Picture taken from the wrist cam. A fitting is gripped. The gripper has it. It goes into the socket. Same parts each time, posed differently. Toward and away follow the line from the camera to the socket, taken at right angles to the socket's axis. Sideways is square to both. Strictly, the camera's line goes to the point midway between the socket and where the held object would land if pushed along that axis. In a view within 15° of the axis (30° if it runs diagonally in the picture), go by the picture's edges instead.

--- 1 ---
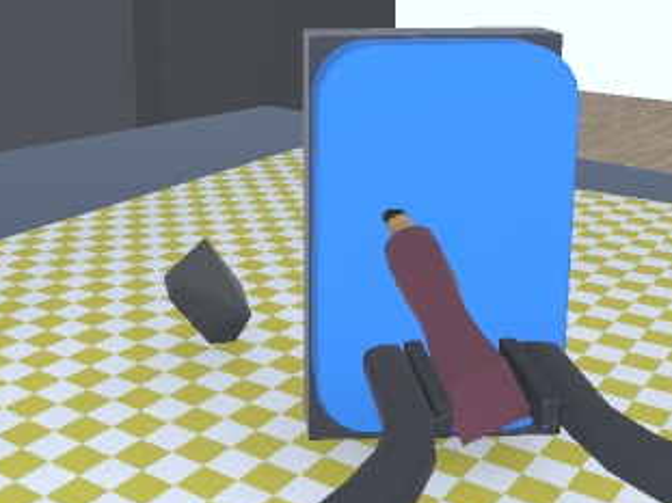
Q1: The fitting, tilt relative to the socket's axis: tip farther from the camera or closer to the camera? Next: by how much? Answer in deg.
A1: 0°
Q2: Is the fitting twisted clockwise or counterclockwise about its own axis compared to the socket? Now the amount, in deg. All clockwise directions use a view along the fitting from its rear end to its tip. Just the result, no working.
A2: 26° counterclockwise
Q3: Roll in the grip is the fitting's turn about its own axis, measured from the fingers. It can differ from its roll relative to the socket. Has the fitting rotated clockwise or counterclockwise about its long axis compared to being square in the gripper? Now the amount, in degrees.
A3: 26° counterclockwise
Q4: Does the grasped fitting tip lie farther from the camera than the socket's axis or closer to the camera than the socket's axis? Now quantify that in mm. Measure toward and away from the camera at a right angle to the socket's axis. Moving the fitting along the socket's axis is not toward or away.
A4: 2.6 mm closer
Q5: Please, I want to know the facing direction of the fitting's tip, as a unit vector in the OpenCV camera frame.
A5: [-0.01, -0.20, 0.98]

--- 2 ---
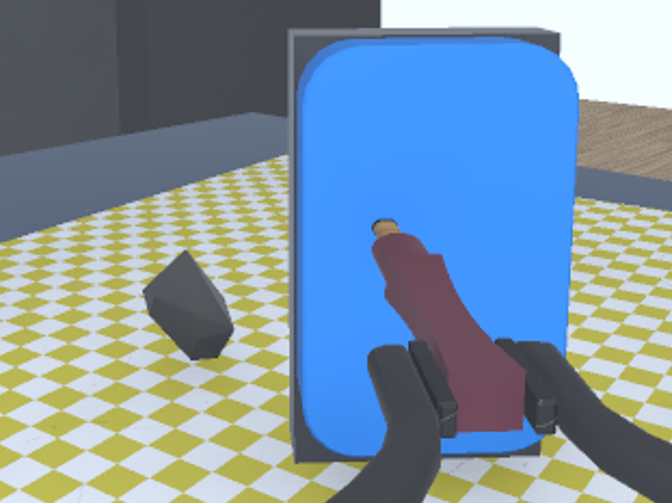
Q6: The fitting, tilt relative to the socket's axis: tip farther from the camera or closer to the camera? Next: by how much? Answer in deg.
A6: 0°
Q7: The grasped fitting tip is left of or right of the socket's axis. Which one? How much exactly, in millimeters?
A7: 0.0 mm
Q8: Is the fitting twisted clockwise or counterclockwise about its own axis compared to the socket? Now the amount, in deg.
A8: 0°
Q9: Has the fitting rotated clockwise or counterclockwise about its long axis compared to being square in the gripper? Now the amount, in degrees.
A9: 0°
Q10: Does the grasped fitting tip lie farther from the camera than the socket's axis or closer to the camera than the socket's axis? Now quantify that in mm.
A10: 0.0 mm
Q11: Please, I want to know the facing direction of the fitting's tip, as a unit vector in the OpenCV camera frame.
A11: [-0.04, -0.18, 0.98]

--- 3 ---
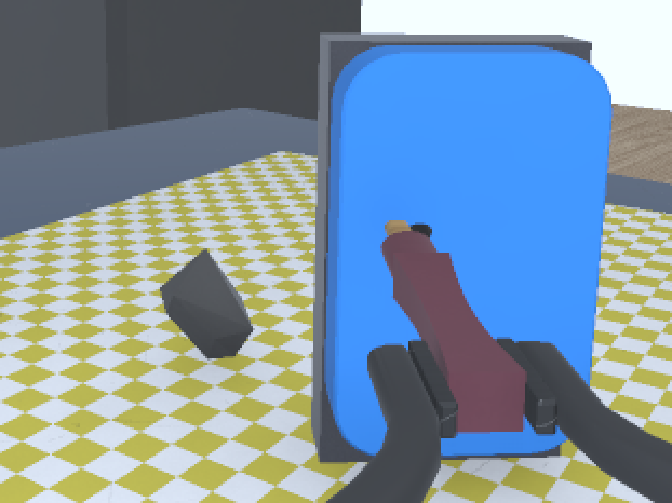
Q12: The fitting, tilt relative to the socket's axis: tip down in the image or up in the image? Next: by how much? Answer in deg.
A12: 0°
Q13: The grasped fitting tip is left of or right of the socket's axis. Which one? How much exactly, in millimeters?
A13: 4.9 mm left
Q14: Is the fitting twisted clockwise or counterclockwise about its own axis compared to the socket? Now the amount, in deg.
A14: 1° counterclockwise
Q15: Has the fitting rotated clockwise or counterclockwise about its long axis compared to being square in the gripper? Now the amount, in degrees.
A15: 0°
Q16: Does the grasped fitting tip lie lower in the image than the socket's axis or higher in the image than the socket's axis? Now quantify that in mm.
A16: 1.9 mm higher
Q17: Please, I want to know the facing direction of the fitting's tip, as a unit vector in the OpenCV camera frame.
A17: [-0.01, -0.19, 0.98]

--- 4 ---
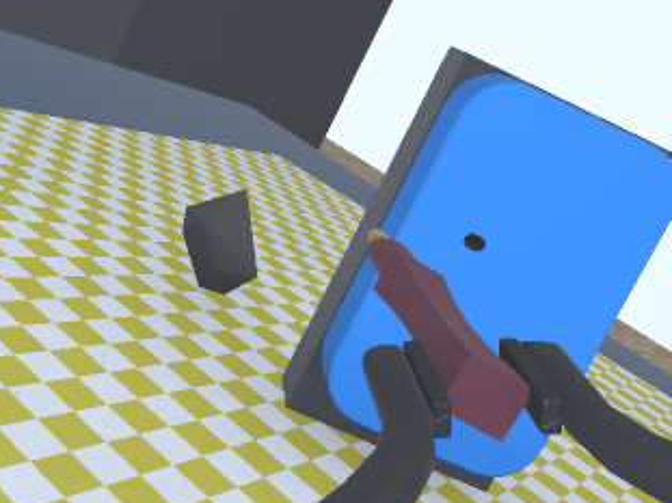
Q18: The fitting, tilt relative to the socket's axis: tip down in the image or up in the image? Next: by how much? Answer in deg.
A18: 2° down
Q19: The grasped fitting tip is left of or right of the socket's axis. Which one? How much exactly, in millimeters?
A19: 23.3 mm left
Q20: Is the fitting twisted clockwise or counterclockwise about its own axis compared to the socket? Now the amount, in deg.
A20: 5° clockwise
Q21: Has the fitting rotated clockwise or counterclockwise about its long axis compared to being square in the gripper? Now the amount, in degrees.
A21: 31° clockwise
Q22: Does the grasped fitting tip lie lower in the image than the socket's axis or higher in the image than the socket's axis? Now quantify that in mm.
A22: 7.2 mm higher
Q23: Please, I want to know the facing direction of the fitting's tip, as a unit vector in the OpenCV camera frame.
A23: [-0.06, -0.15, 0.99]

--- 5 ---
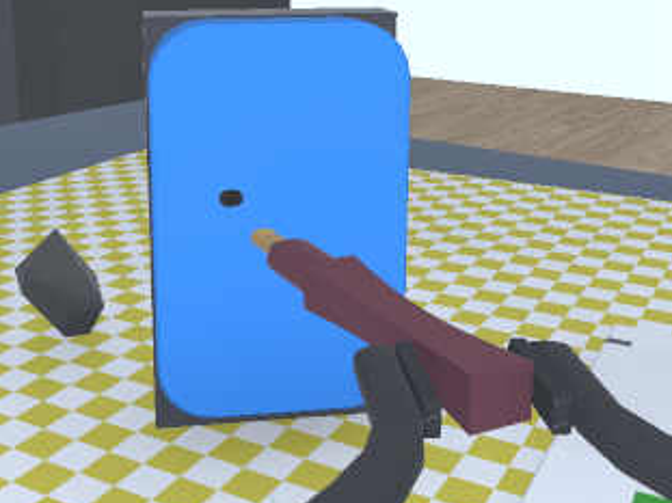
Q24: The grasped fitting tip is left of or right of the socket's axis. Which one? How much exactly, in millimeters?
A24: 2.7 mm right
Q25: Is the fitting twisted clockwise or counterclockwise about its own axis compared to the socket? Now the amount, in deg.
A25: 0°
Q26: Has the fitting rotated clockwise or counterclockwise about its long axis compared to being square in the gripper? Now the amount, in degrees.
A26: 0°
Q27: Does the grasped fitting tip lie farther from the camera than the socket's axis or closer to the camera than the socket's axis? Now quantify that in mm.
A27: 3.9 mm farther
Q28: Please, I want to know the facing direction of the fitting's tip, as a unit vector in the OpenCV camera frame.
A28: [-0.41, -0.17, 0.90]

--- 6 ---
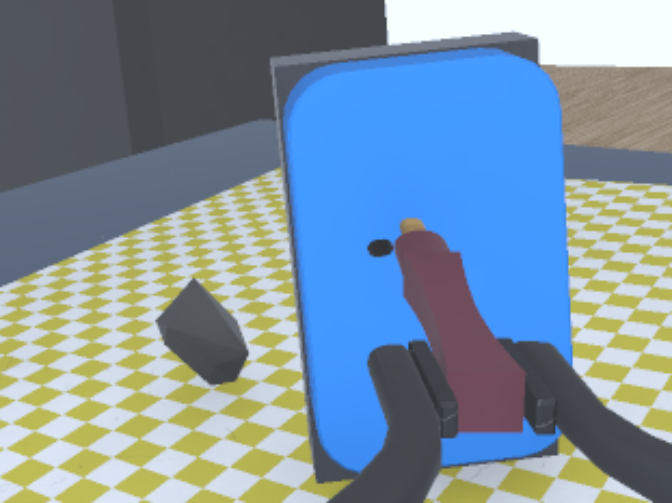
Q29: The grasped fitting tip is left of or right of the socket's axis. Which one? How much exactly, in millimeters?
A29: 7.1 mm right
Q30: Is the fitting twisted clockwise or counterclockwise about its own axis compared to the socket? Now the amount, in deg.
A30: 5° clockwise
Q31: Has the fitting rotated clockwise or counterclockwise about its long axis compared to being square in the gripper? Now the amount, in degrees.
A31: 0°
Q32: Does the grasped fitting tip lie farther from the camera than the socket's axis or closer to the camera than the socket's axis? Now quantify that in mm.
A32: 1.6 mm closer
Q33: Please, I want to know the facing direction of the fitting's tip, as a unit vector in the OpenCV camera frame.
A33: [0.03, -0.19, 0.98]

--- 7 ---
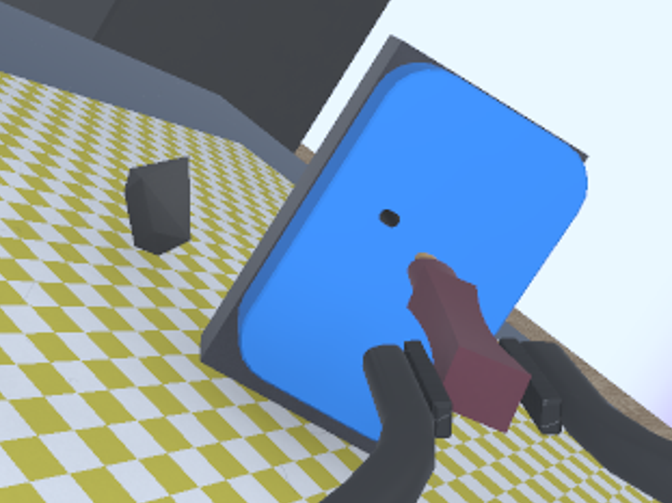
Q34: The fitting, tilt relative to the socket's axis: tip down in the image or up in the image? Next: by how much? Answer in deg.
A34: 6° down
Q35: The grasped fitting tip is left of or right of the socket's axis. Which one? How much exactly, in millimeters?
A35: 1.2 mm right
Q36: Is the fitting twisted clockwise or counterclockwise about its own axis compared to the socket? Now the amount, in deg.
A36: 10° counterclockwise
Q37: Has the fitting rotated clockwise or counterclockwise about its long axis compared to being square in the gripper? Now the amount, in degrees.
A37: 22° clockwise
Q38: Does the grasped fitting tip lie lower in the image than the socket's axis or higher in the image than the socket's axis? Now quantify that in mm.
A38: 1.0 mm higher
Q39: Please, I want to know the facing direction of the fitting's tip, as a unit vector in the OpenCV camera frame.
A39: [0.08, -0.07, 0.99]

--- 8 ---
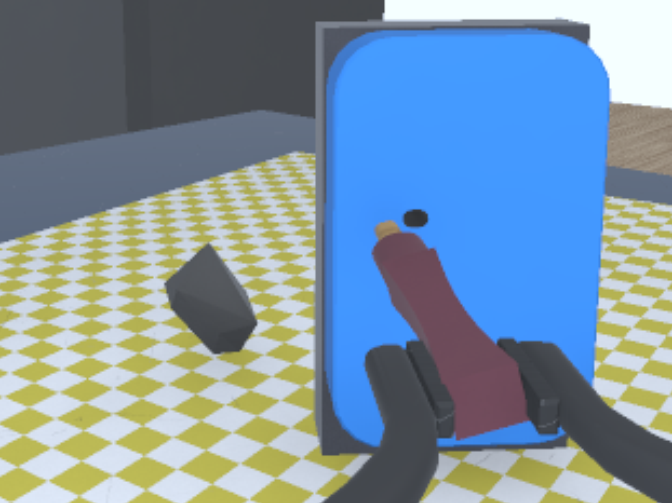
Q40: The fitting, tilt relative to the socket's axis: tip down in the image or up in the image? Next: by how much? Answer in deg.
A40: 0°
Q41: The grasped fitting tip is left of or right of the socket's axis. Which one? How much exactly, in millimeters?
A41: 5.7 mm left
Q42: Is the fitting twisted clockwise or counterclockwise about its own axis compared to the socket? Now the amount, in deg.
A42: 15° counterclockwise
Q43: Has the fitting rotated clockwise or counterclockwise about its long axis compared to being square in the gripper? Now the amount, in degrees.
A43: 15° counterclockwise
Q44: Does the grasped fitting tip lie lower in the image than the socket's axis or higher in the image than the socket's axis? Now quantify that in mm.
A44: 1.6 mm lower
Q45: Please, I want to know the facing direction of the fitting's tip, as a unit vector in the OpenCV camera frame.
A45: [-0.04, -0.18, 0.98]
